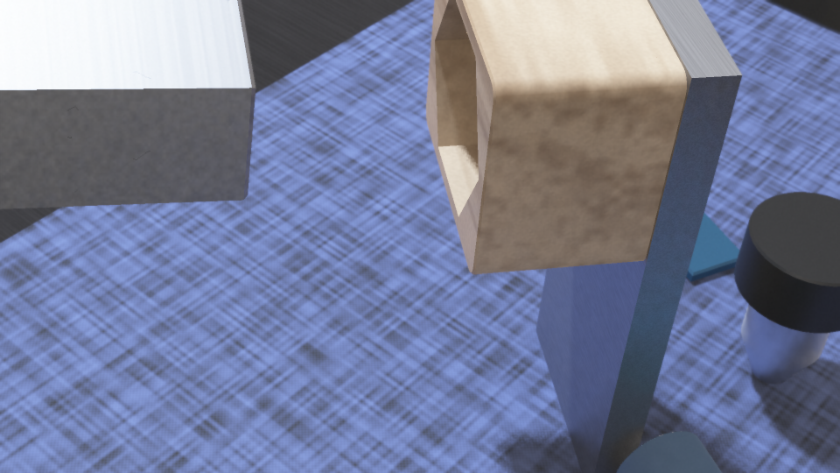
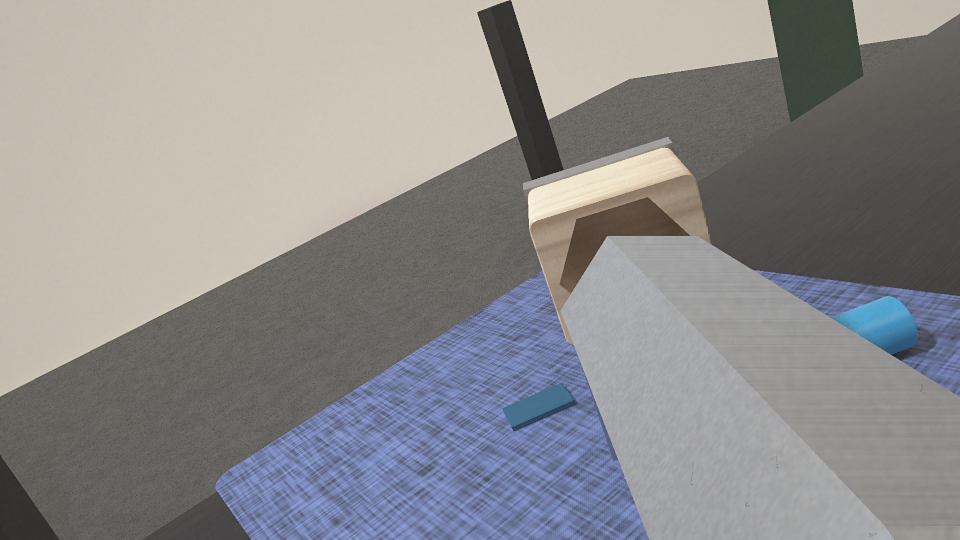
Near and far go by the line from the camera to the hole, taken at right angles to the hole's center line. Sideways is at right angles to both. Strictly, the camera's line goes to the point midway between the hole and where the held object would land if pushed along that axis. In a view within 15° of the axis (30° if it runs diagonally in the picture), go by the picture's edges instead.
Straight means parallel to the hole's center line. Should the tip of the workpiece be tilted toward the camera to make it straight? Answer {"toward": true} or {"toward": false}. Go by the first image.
{"toward": true}

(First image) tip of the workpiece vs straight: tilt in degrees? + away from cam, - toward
+9°

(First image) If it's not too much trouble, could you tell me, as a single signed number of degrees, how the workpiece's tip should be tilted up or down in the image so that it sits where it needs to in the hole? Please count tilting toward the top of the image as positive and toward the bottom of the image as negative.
+3°

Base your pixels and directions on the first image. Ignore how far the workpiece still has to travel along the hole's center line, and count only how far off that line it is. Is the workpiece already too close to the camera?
Yes

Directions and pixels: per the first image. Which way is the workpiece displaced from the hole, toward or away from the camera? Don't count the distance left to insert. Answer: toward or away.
toward

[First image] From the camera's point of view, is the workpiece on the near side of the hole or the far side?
The near side.

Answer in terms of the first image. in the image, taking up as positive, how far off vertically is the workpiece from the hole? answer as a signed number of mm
+3.7 mm
